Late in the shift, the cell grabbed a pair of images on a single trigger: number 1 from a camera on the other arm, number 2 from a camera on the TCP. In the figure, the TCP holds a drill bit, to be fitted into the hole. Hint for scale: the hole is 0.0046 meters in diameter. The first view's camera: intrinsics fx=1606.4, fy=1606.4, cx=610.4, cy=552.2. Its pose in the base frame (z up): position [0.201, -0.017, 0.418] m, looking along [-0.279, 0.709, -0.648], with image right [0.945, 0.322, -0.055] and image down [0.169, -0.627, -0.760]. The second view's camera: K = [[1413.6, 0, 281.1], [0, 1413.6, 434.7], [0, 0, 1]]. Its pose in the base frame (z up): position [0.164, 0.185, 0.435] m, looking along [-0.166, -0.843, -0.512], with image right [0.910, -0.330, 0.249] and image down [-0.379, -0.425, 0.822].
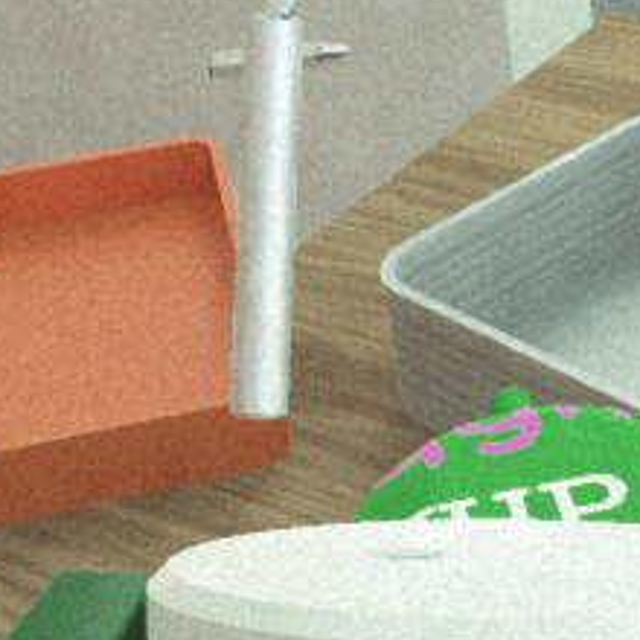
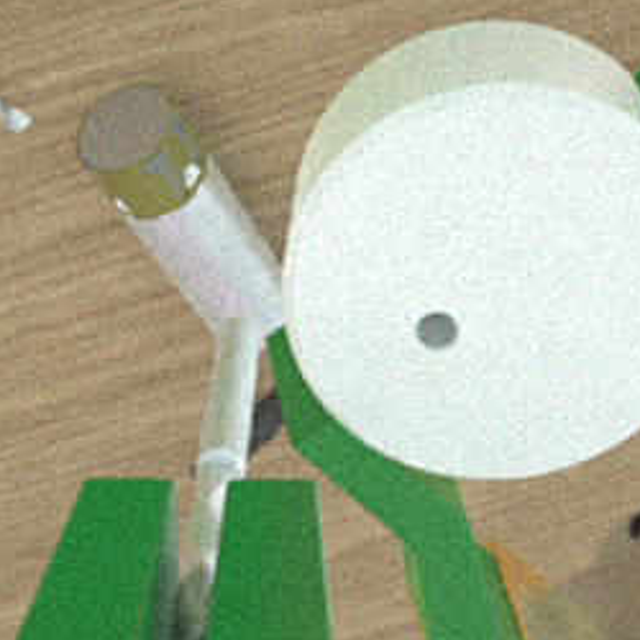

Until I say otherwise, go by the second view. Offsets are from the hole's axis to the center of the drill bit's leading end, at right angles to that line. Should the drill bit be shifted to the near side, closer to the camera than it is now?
No

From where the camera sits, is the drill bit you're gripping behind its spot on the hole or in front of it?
In front

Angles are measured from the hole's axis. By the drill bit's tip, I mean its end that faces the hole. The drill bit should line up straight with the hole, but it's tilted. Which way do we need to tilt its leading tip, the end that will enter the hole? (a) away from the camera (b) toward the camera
b

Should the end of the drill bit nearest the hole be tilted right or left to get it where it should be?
right

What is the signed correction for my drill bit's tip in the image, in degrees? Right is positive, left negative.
1.8°

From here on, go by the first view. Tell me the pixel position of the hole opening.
(410, 554)

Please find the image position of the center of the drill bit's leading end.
(258, 417)

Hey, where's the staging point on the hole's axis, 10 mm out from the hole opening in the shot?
(411, 401)

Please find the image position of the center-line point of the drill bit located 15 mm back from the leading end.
(266, 215)

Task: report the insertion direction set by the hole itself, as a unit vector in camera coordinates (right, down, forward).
[-0.02, 0.99, 0.14]

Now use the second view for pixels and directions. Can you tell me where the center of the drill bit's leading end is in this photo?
(240, 333)

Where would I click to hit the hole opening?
(437, 332)

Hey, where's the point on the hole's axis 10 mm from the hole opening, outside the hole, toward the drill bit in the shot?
(439, 375)

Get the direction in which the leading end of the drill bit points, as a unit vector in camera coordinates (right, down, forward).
[0.03, -0.48, 0.88]

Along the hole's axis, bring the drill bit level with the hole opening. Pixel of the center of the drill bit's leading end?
(246, 301)

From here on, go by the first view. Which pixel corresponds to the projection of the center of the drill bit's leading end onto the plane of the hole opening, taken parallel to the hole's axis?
(259, 521)
